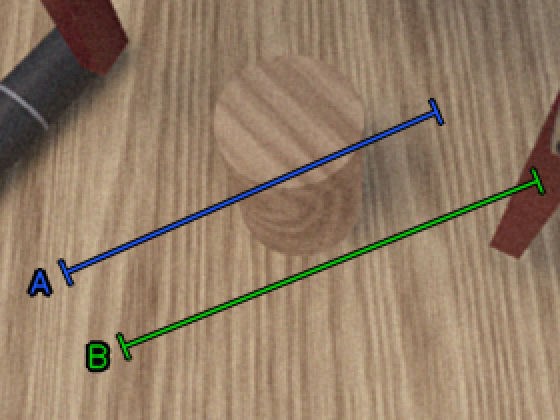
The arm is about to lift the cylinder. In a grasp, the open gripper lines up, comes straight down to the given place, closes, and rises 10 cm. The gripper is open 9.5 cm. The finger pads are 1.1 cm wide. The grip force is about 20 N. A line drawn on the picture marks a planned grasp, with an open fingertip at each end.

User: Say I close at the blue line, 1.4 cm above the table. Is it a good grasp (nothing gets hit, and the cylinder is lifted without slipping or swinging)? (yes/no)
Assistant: yes
